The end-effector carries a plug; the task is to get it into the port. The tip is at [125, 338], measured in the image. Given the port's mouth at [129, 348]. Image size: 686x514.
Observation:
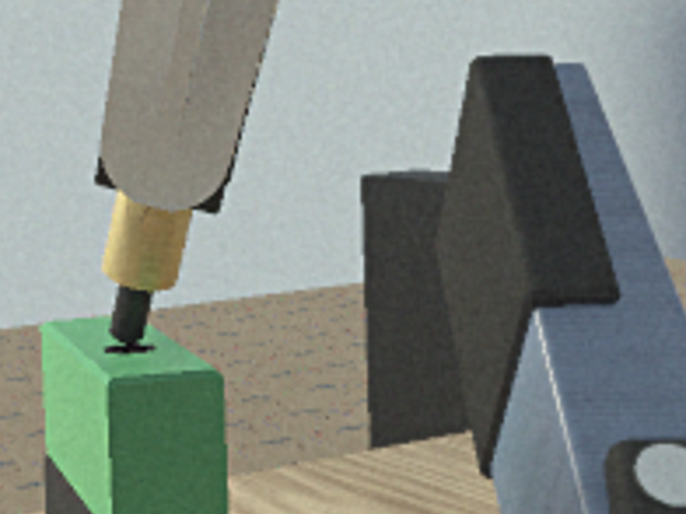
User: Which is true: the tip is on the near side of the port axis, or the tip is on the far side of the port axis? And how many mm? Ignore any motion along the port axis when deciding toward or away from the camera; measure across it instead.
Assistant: Can't tell exactly from this view: somewhere between 1.0 mm to the far side and 13.0 mm to the far side. A closer look or another angle would help.
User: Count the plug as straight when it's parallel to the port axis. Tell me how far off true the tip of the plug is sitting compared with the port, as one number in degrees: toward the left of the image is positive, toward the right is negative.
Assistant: 13°
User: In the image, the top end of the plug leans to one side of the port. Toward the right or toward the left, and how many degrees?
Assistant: Toward the right, 13°
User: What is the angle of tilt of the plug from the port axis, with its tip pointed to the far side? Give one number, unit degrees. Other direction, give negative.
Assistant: 16
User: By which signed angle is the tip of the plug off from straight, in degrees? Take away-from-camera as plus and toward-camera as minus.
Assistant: +16°
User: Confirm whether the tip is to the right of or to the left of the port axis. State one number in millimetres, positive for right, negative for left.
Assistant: -0.6
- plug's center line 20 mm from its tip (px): [151, 220]
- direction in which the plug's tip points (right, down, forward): [-0.19, 0.93, 0.33]
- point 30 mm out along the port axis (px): [121, 151]
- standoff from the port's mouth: 1.0 mm
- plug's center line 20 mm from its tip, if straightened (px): [119, 209]
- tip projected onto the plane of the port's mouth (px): [125, 344]
